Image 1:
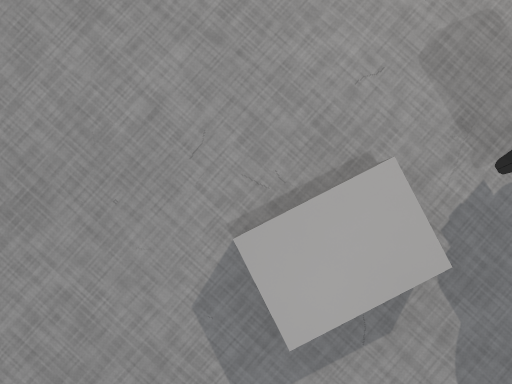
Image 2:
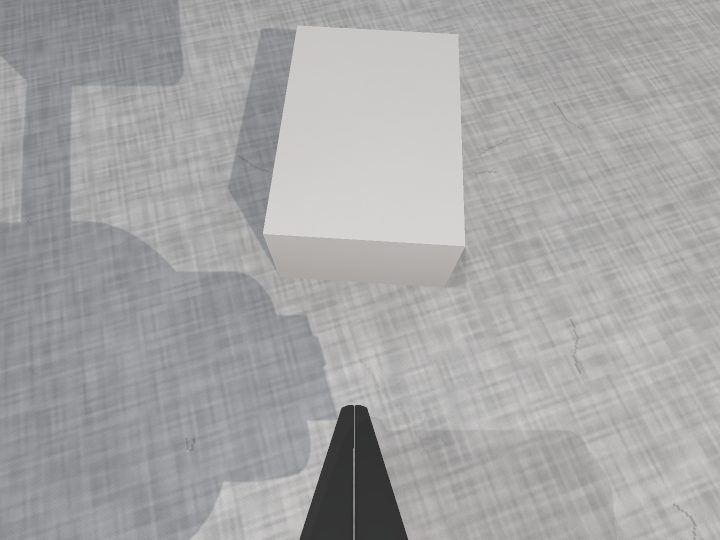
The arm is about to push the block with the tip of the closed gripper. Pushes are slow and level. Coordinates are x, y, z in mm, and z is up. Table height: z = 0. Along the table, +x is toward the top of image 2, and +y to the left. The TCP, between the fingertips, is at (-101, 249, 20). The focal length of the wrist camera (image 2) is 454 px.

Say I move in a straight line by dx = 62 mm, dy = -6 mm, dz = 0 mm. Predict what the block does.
It slides along with almost no turn.

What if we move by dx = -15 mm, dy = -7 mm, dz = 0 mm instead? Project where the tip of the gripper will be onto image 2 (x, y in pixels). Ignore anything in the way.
(383, 476)

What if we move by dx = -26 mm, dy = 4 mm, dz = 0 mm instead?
(335, 525)

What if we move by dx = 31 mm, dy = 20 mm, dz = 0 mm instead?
(286, 300)

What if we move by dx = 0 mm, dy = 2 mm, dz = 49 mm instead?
(345, 381)
